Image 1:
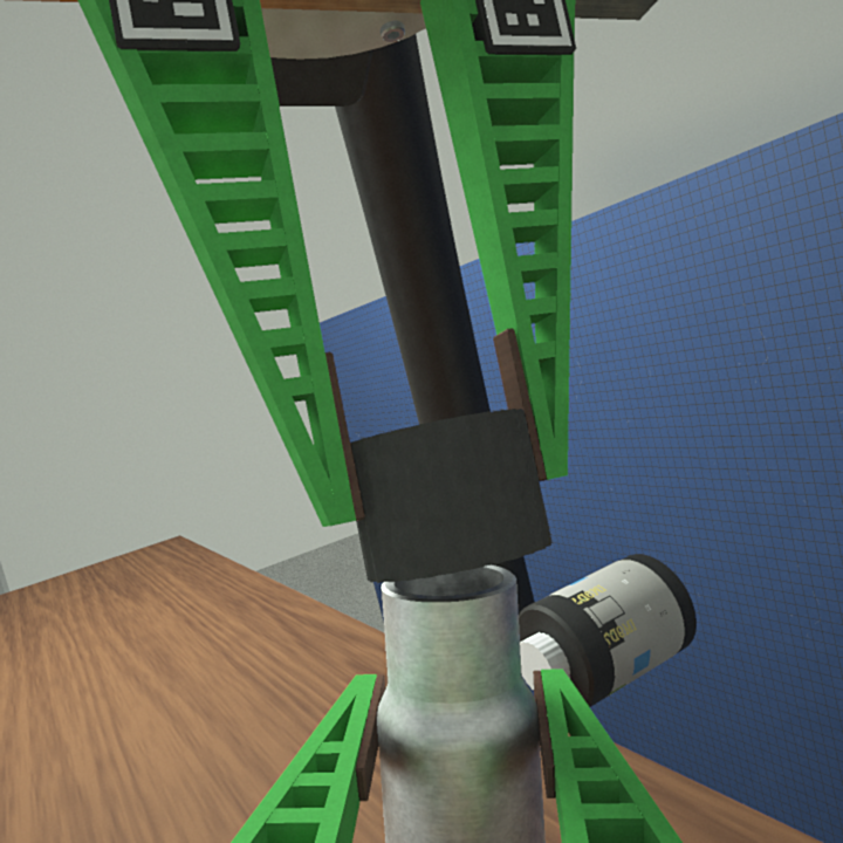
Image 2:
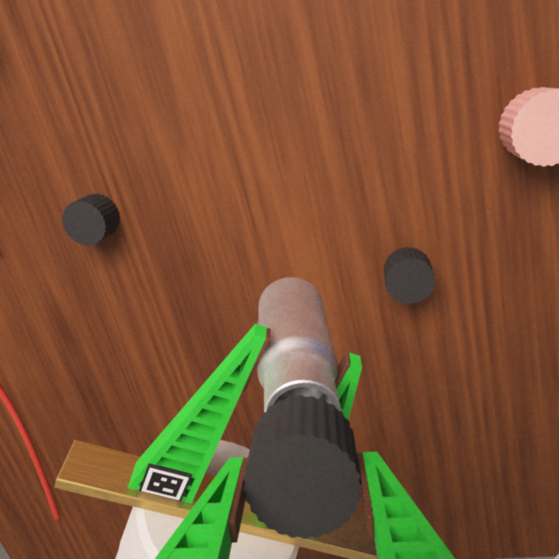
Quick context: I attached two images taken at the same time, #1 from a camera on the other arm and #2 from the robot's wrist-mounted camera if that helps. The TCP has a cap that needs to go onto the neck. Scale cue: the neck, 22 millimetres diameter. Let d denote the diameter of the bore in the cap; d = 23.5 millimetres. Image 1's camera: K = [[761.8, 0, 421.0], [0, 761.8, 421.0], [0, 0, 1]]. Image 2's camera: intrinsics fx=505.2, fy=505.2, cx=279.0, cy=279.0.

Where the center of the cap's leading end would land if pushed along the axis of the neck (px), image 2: (302, 431)

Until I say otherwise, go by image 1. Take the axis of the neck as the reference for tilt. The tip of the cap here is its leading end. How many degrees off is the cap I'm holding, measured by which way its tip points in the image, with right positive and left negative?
8°

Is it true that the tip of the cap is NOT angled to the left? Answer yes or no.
yes
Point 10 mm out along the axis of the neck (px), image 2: (305, 436)
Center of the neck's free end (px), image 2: (302, 413)
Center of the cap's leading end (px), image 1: (459, 560)
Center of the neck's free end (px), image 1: (448, 579)

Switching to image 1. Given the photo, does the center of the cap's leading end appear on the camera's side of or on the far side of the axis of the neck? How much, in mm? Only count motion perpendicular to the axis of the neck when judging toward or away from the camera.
Camera's side, 6.3 mm

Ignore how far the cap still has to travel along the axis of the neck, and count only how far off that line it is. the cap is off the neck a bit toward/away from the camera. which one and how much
toward, 6.3 mm
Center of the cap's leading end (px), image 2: (303, 442)
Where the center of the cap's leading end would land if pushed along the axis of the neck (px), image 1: (461, 589)

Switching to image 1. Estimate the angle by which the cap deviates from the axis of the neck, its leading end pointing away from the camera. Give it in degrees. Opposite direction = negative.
-8

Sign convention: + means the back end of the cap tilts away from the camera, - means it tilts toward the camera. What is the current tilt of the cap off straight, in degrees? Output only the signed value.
+8

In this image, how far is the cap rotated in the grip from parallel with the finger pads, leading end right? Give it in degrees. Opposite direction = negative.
0
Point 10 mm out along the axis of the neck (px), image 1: (444, 519)
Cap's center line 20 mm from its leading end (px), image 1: (433, 434)
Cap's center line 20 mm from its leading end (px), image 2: (302, 485)
